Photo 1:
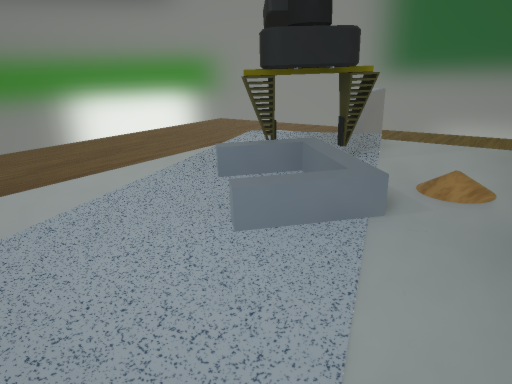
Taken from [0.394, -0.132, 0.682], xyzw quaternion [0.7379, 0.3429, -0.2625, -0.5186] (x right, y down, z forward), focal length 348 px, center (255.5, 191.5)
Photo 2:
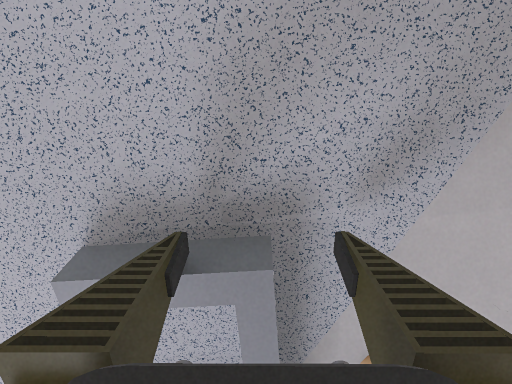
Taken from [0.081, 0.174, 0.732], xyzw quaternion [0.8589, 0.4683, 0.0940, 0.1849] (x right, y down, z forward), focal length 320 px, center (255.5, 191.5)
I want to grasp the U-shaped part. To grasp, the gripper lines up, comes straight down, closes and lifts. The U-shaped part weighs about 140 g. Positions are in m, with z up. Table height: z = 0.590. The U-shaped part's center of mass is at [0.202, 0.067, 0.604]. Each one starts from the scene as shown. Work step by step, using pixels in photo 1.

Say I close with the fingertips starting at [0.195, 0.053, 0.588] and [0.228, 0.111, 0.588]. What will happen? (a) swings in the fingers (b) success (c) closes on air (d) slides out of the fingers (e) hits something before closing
Open fingertips: [282, 191] and [359, 185]
Their height above the table: -0.002 m
Way in: a finger hits the table at [363, 185].
Answer: e

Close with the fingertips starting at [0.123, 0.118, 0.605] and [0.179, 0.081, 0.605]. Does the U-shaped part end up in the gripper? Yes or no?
Open fingertips: [281, 147] and [293, 162]
Their height above the table: 0.015 m
Way in: clear.
The fingers overlap it by 0.013 m from their tips.
Width at the pads: 0.019 m
Once gripped, the pads press on it head-on.
Weight: about 140 g
Center of mass: [300, 171], 0.061 m horizontally from the middle of where it's gripped
The pads can hold that.
Answer: Yes

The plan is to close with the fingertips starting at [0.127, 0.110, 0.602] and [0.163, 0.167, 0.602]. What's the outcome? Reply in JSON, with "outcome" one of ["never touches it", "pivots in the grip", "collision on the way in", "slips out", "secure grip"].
Open fingertips: [278, 152] and [340, 148]
Their height above the table: 0.012 m
Way in: clear.
Between the pads: nothing. They close 0.008 m to the side of it.
Answer: {"outcome": "never touches it"}
